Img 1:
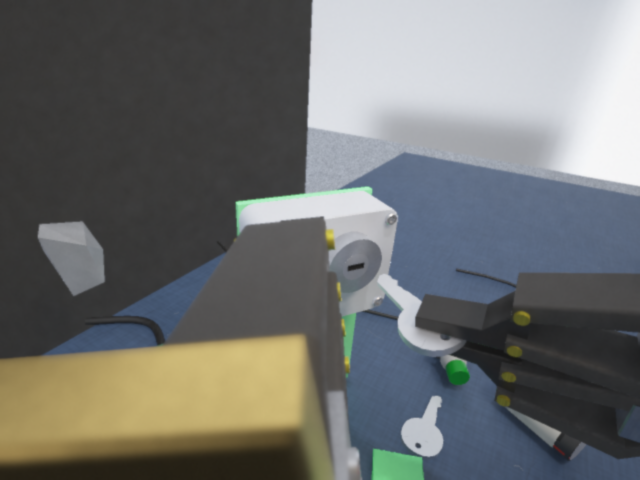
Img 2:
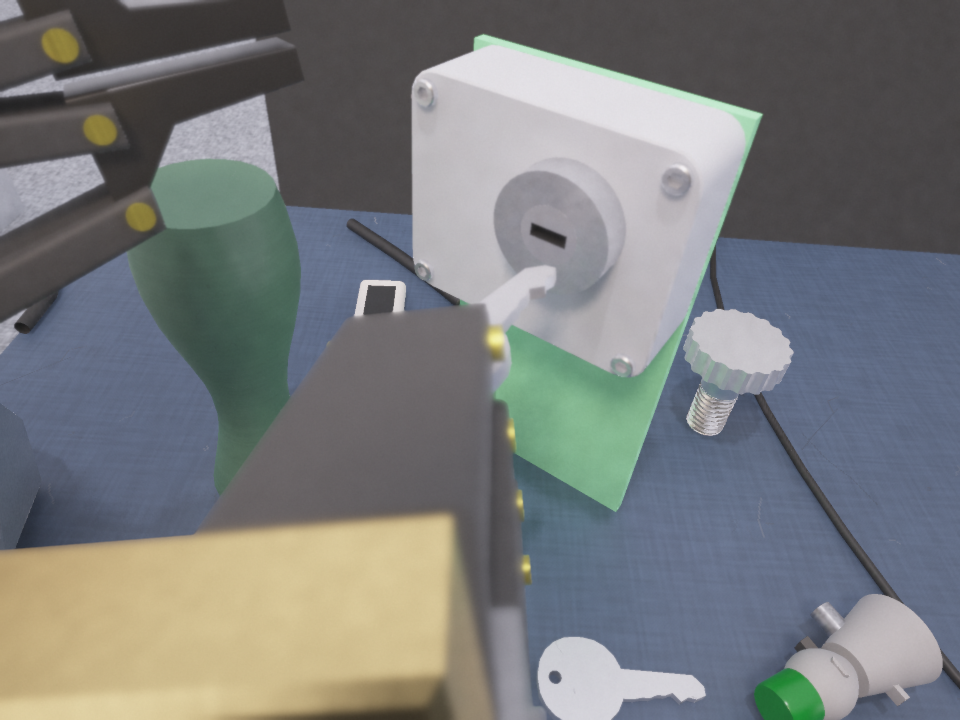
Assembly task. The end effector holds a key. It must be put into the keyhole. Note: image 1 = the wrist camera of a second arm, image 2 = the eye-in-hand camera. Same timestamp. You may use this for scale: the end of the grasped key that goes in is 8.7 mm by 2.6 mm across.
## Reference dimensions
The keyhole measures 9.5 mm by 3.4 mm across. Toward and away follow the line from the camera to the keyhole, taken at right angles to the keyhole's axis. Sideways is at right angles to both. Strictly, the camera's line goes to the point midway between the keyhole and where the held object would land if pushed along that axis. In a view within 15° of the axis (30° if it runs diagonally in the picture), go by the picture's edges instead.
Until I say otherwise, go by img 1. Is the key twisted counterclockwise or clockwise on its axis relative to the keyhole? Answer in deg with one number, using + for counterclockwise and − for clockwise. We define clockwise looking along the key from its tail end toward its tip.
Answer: 13

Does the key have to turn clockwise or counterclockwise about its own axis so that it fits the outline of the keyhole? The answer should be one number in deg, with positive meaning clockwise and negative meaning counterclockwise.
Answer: 13

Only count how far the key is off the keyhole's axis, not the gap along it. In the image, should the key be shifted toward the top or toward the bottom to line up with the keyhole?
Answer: Toward the bottom

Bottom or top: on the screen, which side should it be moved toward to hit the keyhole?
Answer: bottom

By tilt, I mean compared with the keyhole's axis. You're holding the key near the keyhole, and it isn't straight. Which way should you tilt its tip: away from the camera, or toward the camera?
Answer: toward

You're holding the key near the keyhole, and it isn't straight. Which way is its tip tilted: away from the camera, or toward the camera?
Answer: away

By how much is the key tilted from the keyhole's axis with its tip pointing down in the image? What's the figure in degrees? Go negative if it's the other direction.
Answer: -2

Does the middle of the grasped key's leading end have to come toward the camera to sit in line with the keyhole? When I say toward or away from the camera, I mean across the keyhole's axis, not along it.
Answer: Yes
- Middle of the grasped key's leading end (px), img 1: (382, 276)
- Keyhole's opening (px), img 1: (355, 266)
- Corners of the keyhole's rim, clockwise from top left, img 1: (347, 265), (364, 262), (363, 268), (347, 271)
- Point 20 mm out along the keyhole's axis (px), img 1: (378, 289)
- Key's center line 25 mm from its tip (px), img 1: (413, 308)
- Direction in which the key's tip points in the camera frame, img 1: [-0.39, -0.46, 0.80]
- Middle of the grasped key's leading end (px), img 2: (550, 272)
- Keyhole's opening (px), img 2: (548, 235)
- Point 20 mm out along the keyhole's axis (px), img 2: (499, 274)
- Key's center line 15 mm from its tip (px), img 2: (509, 304)
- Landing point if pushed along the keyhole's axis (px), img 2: (577, 249)
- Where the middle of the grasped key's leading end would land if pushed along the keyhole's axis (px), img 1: (369, 264)

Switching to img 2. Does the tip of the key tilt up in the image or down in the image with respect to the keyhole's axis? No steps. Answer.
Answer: Down

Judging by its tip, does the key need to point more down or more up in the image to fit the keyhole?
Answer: up

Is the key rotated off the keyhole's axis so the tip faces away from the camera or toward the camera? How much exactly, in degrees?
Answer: Toward, 1 degree
